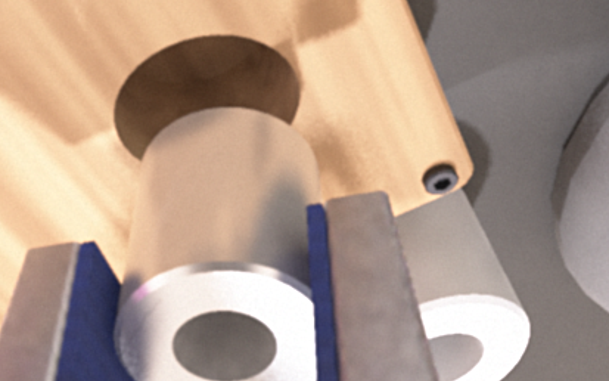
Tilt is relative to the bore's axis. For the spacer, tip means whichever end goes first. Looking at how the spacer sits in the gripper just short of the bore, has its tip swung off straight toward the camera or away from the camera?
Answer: Its tip has swung 8° away from the camera.

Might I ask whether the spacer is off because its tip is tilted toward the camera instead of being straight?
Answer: No

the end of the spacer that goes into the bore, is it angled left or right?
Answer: right

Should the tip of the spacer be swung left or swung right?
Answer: It should be swung left.

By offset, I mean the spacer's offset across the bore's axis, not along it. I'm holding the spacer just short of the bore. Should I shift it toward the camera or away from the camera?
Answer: I should shift it toward the camera.

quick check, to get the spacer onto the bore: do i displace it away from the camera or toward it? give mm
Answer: toward the camera, 4.7 mm

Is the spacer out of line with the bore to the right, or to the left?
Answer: right

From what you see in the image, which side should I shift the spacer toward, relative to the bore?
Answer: The left

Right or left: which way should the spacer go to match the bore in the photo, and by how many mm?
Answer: Left, 0.6 mm
